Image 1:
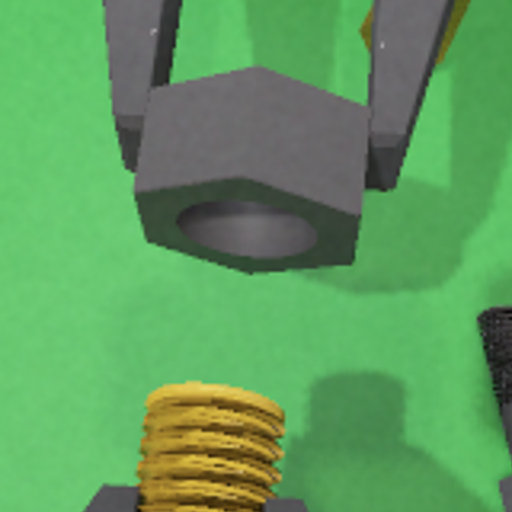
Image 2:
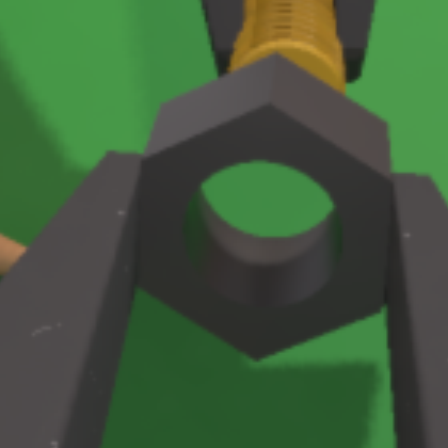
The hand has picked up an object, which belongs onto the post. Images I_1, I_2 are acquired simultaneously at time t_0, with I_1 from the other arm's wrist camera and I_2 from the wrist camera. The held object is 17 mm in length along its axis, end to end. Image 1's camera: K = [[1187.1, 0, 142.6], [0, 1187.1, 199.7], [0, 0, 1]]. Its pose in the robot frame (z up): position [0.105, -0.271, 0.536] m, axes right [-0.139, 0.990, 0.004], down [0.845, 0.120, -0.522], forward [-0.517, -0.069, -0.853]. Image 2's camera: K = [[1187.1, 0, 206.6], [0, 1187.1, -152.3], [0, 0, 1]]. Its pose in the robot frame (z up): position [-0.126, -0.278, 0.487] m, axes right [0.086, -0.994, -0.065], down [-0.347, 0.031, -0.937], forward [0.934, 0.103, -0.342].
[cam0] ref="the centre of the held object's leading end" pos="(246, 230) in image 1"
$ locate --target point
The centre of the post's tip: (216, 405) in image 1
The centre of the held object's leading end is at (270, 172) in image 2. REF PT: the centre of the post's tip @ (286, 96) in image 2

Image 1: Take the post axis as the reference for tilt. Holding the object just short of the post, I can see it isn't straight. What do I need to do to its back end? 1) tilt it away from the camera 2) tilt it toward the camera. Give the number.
1
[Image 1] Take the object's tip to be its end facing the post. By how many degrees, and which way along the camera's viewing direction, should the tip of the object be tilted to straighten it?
3.4° toward the camera
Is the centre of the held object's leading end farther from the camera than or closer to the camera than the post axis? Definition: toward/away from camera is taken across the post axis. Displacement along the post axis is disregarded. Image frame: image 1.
Closer
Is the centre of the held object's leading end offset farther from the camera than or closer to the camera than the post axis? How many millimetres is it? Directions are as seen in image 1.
Closer, 2 mm
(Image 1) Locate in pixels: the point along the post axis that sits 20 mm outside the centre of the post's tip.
(231, 273)
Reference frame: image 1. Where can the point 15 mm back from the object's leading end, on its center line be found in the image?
(258, 139)
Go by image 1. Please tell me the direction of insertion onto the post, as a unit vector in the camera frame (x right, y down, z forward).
[-0.14, 0.88, -0.45]
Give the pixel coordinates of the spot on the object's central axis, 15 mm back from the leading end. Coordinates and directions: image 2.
(263, 227)
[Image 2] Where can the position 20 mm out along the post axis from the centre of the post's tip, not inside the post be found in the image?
(282, 161)
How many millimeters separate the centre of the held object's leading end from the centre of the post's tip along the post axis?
26 mm
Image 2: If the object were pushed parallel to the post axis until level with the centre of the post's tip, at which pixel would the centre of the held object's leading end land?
(276, 86)
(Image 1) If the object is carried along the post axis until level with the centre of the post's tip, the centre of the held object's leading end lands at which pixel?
(227, 402)
